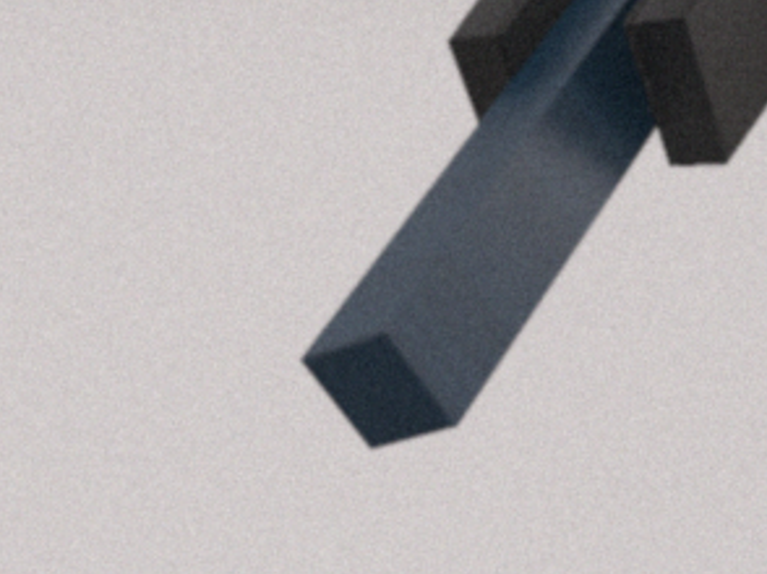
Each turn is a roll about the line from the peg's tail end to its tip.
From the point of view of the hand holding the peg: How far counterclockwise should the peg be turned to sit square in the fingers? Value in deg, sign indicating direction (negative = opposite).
+18
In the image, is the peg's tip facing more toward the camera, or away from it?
Toward
